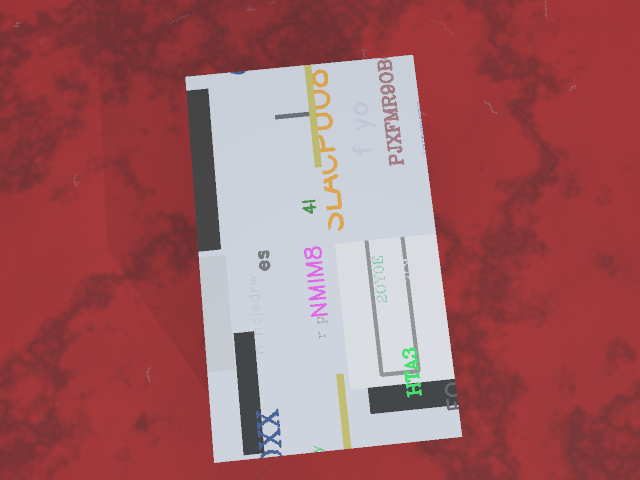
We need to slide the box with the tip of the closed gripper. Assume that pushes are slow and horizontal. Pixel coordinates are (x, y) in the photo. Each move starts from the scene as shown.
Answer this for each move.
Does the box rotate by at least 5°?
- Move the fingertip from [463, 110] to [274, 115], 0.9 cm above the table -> Yes.
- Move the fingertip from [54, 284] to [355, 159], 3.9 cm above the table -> Yes.
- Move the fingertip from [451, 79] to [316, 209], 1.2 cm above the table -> Yes.
